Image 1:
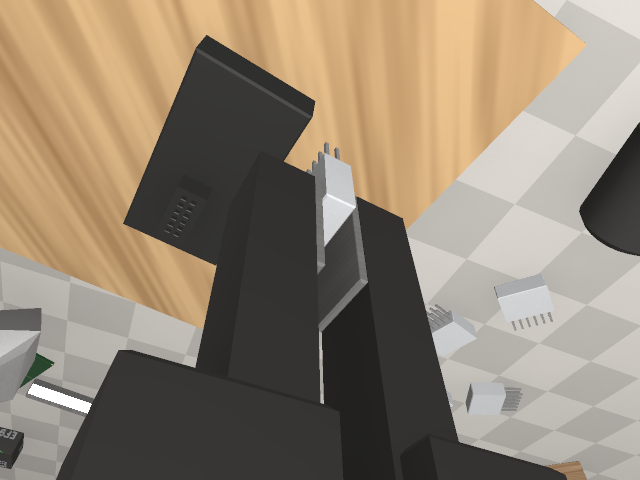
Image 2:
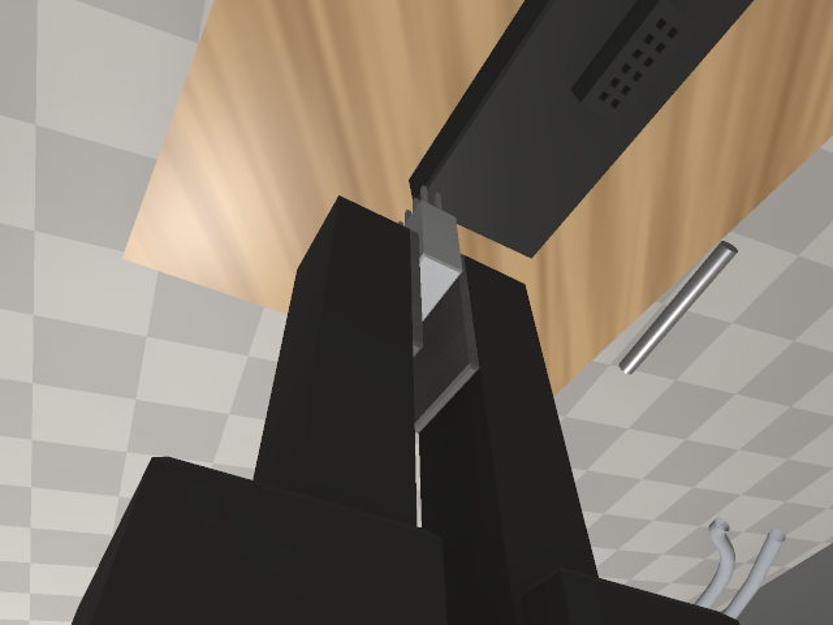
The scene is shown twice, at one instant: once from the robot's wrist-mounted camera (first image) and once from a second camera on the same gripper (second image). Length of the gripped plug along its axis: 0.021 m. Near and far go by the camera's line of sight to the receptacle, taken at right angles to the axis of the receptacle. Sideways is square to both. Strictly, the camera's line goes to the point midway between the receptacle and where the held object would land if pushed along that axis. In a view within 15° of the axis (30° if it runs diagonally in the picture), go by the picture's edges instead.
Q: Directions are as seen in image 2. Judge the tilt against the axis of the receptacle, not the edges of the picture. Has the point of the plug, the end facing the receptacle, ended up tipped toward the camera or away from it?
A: Away from it
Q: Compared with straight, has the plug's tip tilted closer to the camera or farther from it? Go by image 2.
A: Farther from the camera.
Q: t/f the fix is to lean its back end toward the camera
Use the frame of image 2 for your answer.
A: false
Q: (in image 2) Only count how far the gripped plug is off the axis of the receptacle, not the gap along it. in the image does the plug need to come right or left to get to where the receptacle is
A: right
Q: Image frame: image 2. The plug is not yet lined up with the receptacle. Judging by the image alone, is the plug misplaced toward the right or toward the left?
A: Toward the left
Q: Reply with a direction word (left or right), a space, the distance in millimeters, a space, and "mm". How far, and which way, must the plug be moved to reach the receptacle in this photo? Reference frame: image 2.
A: right 42.5 mm
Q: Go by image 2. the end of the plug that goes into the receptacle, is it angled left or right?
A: right
